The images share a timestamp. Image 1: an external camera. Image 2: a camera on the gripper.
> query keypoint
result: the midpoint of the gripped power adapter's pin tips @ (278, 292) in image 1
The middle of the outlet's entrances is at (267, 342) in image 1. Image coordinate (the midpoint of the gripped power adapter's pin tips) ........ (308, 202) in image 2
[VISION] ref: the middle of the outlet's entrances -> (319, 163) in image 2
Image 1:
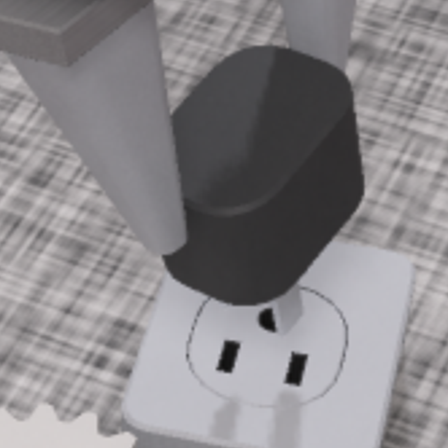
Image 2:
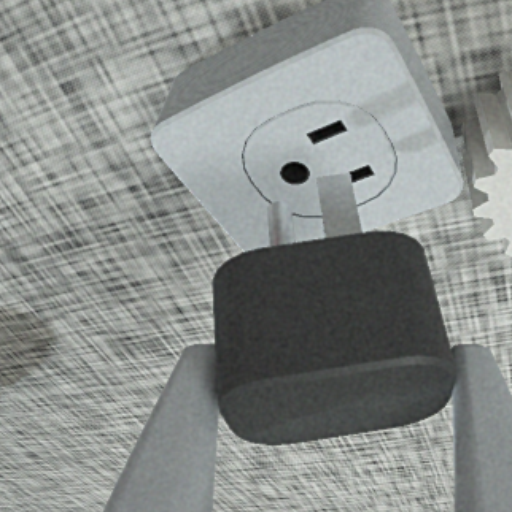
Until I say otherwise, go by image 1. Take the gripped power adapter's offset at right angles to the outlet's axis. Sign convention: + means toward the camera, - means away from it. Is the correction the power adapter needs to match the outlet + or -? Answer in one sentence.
The correction is +.
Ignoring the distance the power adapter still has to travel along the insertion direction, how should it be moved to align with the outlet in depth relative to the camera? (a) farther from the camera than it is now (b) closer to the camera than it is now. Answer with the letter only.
b
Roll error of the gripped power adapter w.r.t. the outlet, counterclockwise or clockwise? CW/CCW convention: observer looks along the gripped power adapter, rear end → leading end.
clockwise
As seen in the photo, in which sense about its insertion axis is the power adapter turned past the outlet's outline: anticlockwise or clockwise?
clockwise
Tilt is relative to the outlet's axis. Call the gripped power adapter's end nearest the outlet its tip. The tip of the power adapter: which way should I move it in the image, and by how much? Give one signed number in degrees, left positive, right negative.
10.5°
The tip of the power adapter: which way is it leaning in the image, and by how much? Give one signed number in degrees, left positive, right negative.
-10.5°
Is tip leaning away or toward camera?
away
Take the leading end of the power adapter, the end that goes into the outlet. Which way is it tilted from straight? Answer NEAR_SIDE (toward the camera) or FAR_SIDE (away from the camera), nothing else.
FAR_SIDE
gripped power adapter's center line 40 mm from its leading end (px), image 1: (247, 137)
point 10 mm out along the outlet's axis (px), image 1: (270, 306)
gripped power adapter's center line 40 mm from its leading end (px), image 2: (337, 391)
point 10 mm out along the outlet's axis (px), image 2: (317, 194)
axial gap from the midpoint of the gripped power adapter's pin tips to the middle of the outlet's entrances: 12.7 mm
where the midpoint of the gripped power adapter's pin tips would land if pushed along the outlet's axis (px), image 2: (312, 162)
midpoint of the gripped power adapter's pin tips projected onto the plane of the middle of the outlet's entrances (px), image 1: (273, 338)
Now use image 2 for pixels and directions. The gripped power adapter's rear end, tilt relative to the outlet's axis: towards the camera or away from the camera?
away
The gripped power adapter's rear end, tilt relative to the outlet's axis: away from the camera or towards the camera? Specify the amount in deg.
away, 5.8°
